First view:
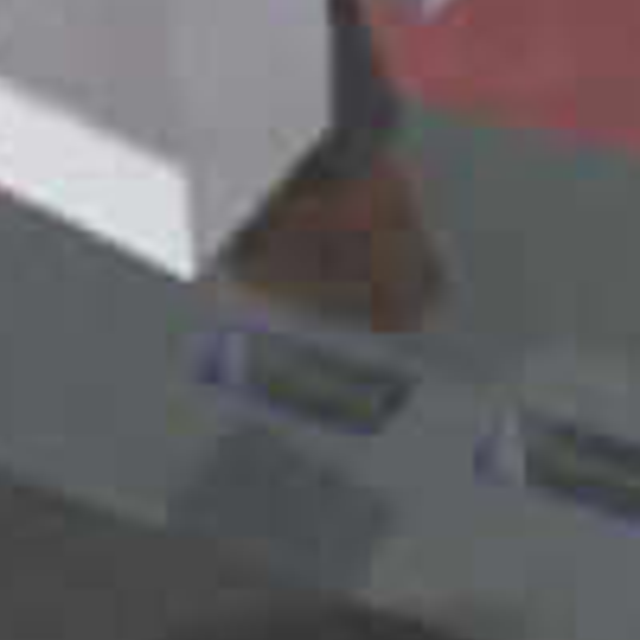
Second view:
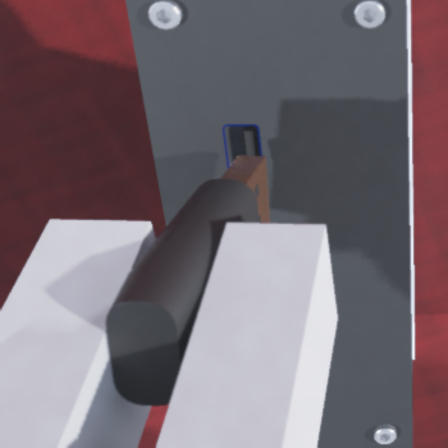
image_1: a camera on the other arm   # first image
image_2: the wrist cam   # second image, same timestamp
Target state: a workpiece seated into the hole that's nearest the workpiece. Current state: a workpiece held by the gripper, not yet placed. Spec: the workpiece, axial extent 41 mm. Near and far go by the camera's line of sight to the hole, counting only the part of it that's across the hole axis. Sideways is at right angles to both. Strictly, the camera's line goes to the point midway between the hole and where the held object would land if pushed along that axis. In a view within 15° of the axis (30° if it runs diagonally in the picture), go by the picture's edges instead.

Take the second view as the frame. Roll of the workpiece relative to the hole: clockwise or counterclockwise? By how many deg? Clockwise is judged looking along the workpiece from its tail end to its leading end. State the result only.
0 deg
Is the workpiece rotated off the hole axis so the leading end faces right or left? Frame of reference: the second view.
Right
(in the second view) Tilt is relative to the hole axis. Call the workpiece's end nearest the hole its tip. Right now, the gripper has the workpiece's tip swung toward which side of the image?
Right
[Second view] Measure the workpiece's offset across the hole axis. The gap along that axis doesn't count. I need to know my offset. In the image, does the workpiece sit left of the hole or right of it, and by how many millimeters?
Right of it, 2.9 mm
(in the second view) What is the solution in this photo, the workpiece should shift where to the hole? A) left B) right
A
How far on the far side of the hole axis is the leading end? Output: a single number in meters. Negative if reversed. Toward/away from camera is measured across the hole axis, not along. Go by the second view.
0.0016
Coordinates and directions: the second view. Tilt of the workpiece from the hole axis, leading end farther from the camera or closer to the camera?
Farther
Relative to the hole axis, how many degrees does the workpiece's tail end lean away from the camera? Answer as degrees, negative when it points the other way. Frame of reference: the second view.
-6
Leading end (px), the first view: (346,297)
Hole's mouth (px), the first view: (305,380)
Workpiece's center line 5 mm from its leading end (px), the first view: (316,233)
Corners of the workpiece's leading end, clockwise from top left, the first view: (286,258), (450,284), (410,338), (245,309)
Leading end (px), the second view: (254,189)
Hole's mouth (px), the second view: (244,158)
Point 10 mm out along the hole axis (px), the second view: (232,194)
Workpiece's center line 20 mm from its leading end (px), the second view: (210,256)
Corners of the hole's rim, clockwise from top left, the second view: (224,126), (256,125), (264,190), (232,191)
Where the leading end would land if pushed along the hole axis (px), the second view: (259,170)
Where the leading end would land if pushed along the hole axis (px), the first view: (360,368)
